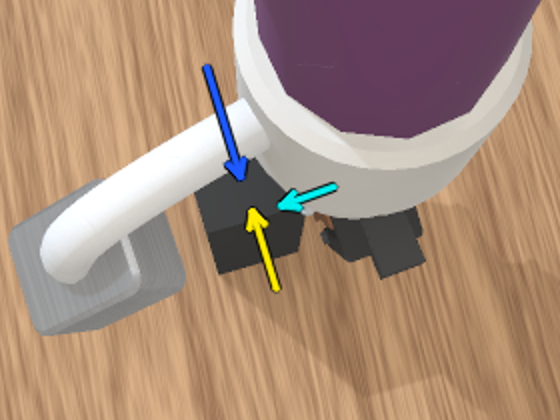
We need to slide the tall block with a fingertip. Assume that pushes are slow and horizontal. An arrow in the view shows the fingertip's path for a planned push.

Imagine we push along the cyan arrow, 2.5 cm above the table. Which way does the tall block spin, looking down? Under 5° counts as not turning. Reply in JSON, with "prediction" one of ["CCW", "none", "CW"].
{"prediction": "none"}

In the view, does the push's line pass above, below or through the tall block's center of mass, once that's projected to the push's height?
Through it

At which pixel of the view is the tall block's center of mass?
[247, 210]

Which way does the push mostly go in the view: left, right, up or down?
left

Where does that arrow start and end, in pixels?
From [333, 186] to [281, 205]
